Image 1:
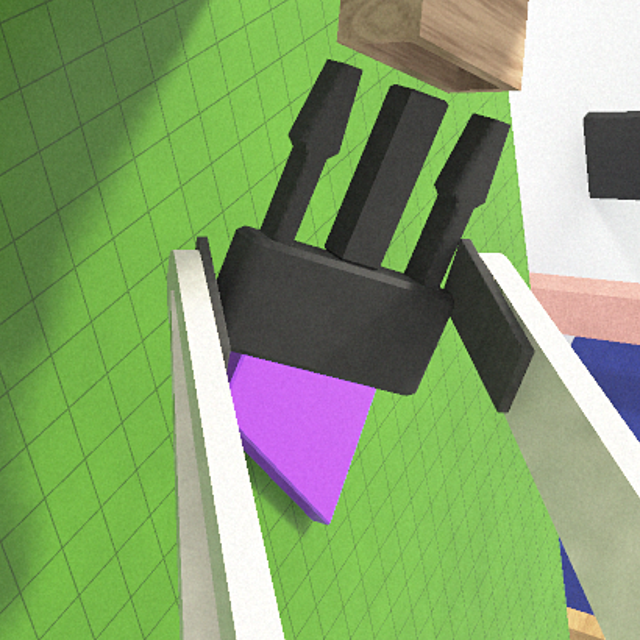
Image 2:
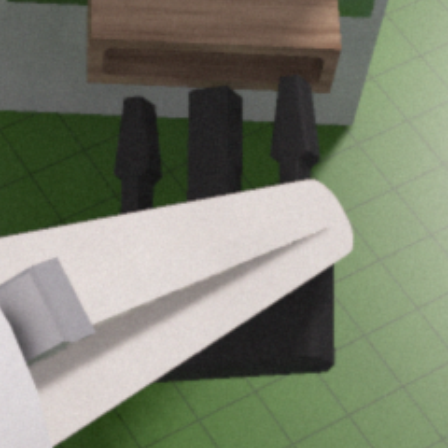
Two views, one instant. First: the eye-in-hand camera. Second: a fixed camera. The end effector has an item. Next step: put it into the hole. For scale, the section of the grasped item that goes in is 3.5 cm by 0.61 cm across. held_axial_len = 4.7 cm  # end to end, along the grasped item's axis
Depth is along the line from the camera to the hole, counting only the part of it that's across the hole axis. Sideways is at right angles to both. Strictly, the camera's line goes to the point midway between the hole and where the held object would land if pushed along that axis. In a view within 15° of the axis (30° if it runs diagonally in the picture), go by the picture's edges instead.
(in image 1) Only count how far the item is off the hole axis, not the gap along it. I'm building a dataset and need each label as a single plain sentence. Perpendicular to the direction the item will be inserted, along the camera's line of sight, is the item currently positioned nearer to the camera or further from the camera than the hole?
It is positioned further from the camera.
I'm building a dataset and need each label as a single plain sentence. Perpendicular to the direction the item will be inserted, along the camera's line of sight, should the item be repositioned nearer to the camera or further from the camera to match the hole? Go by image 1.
It should be repositioned nearer to the camera.
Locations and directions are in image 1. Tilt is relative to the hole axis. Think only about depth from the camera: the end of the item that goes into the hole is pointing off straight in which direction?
Toward the camera
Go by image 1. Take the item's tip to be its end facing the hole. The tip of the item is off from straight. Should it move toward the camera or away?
away
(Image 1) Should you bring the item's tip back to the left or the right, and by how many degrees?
The left, 17°
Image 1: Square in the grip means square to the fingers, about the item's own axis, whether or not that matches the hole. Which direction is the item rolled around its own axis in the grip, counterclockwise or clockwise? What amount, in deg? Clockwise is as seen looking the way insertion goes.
12° clockwise
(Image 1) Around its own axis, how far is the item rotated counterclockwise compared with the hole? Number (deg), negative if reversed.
31
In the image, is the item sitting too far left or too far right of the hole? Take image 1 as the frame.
Left
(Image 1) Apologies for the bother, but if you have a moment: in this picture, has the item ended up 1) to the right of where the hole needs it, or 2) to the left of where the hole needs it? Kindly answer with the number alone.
2
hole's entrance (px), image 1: [435, 68]
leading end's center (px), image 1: [420, 92]
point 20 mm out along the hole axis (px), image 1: [424, 198]
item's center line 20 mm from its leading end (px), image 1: [370, 211]
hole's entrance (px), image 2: [212, 66]
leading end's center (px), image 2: [216, 92]
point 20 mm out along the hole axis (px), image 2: [215, 165]
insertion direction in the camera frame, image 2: [0.02, -0.81, 0.59]
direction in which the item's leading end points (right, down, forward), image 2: [0.04, -0.95, 0.30]
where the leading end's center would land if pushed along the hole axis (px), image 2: [215, 75]
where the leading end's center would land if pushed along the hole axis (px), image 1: [422, 70]
